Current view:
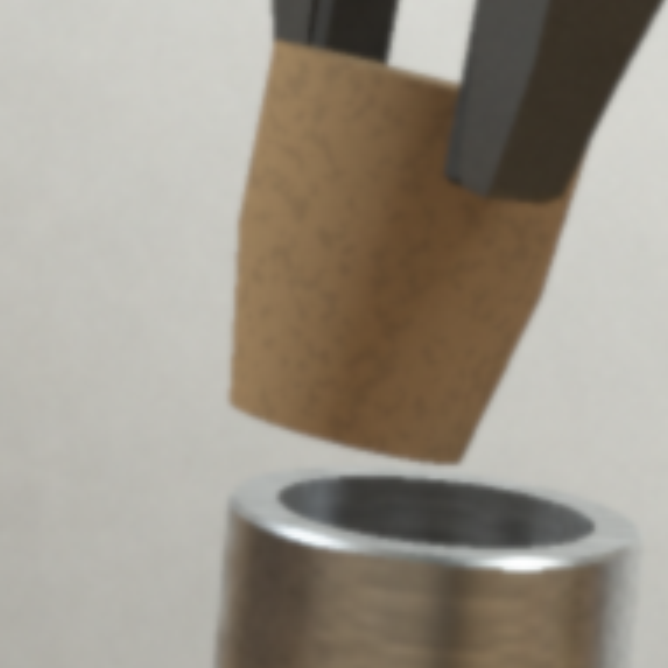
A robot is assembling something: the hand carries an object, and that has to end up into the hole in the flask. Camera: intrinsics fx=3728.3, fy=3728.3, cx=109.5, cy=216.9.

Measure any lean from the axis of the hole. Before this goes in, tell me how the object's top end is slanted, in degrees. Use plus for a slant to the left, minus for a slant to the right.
-9°
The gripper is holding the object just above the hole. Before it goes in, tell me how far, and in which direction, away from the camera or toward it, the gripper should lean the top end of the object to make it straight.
4 degrees, toward the camera
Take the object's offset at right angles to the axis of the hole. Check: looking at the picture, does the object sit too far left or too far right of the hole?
Too far left
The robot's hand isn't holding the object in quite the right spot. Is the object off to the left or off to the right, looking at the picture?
It's off to the left.
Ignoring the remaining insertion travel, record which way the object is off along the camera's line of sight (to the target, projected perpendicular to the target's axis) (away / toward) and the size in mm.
Toward, 2.6 mm
